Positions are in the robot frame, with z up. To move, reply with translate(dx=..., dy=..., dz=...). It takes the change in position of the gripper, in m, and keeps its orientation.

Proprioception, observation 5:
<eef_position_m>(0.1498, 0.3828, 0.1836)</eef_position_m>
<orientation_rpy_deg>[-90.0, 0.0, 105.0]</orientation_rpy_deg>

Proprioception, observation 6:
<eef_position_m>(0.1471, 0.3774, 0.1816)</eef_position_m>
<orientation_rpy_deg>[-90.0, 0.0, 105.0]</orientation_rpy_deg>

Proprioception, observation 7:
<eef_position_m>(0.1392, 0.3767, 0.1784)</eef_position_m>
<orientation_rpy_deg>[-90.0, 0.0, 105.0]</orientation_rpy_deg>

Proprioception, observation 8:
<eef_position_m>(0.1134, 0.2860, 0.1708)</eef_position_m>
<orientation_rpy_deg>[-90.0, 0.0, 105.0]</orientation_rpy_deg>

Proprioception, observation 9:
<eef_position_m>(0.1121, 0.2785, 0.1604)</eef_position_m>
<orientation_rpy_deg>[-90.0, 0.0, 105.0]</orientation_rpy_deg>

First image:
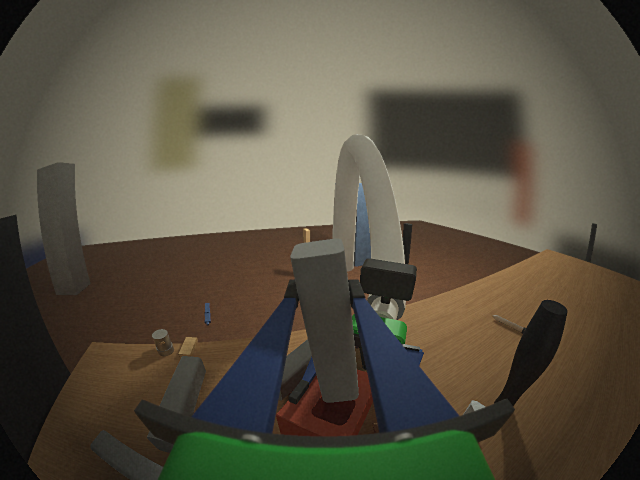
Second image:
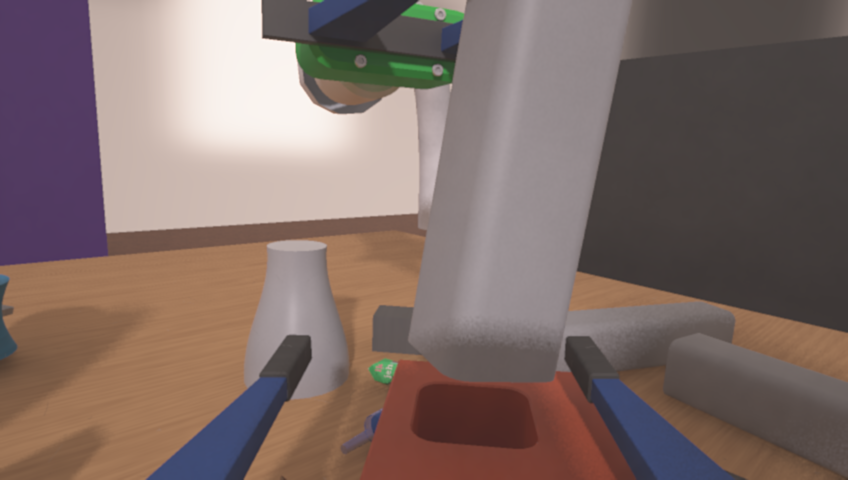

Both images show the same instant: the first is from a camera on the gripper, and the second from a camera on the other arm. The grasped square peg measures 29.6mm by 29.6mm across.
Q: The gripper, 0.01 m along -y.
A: translate(dx=0.0000, dy=-0.0100, dz=0.0000)
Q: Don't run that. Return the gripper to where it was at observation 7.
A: translate(dx=0.0271, dy=0.0982, dz=0.0180)
